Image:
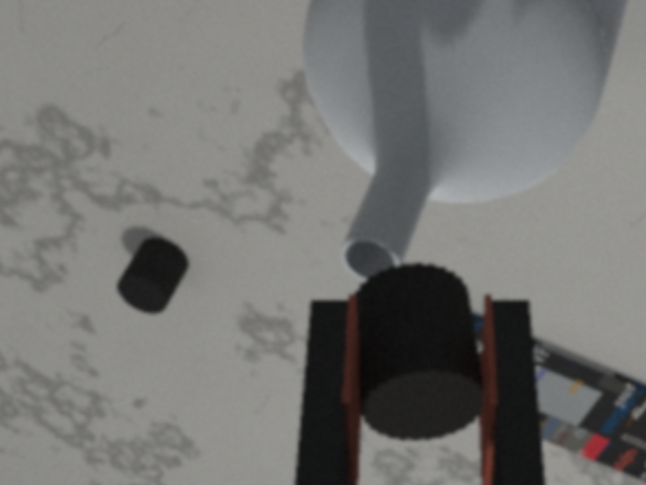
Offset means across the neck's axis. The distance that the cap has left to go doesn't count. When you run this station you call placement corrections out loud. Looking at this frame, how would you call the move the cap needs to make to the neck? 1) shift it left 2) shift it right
1
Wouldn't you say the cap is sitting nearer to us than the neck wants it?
Yes
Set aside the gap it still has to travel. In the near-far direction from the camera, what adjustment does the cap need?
Move it farther from the camera.
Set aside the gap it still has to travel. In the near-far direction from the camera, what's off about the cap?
It's too near the camera.
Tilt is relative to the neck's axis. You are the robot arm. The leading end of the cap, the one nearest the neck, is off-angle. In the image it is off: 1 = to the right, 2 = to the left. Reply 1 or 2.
2
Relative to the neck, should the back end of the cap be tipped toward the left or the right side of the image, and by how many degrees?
Toward the left side, 21.3 degrees
